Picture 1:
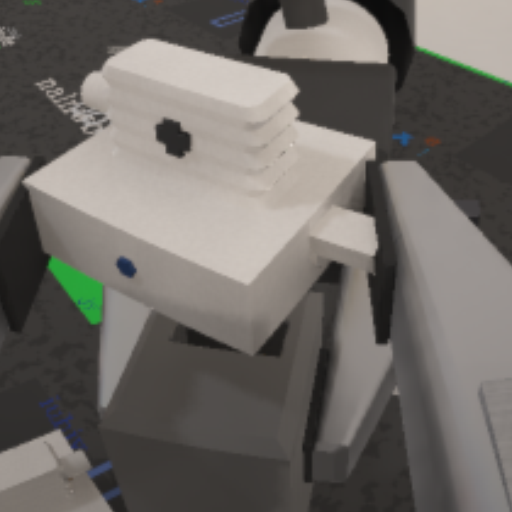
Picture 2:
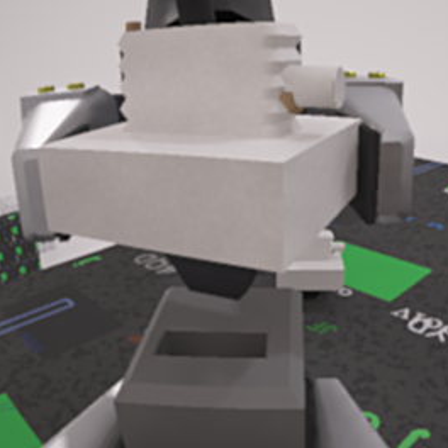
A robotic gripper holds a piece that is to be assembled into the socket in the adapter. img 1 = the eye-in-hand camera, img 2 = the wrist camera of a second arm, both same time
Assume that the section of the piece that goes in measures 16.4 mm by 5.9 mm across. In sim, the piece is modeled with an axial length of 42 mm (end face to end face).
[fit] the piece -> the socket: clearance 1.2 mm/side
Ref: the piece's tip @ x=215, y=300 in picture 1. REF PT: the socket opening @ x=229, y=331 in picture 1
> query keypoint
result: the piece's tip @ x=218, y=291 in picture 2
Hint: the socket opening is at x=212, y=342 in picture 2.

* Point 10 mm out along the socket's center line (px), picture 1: x=225, y=291
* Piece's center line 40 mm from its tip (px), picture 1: x=195, y=84
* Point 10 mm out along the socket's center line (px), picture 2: x=207, y=291
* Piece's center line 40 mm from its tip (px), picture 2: x=206, y=41
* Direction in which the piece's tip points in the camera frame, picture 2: [0.00, 0.93, 0.36]
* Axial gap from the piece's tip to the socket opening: 9.2 mm
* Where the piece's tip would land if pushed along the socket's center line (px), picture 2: x=221, y=337
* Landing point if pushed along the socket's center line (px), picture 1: x=219, y=337

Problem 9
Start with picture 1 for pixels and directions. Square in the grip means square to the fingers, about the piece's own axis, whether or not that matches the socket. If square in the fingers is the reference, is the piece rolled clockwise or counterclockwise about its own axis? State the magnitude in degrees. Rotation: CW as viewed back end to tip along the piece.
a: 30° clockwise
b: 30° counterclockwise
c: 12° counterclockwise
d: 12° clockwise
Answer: a

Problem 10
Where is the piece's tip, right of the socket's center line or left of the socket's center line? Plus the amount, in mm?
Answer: Left, 1.9 mm

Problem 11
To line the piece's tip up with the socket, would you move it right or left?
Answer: Right

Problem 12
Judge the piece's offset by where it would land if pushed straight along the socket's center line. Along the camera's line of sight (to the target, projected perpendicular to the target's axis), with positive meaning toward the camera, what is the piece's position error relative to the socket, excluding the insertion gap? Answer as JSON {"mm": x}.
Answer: {"mm": 1.2}

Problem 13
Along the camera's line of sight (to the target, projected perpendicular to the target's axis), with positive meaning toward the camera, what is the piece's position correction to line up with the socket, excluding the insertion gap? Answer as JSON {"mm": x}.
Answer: {"mm": -1.2}

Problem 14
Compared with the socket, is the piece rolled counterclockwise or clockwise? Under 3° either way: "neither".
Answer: Clockwise
